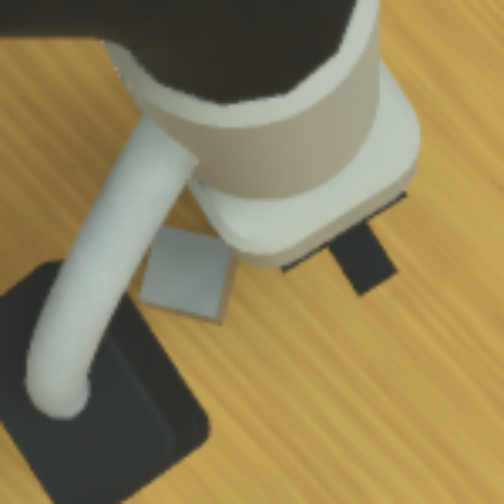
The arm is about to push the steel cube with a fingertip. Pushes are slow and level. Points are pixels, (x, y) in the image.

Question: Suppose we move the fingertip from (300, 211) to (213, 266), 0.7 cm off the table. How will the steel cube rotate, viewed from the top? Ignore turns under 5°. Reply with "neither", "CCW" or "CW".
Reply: neither
